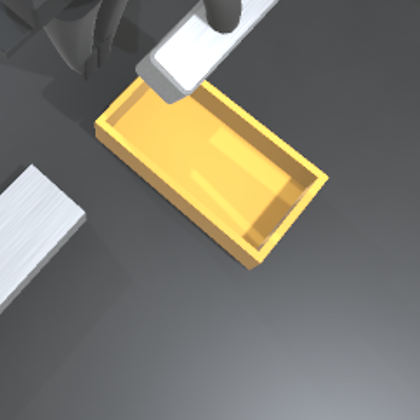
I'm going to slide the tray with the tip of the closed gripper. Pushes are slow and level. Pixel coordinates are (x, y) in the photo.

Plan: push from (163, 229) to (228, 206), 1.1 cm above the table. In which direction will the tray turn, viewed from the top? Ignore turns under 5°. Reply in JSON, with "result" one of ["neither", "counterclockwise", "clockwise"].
{"result": "counterclockwise"}

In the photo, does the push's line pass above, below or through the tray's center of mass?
Below it
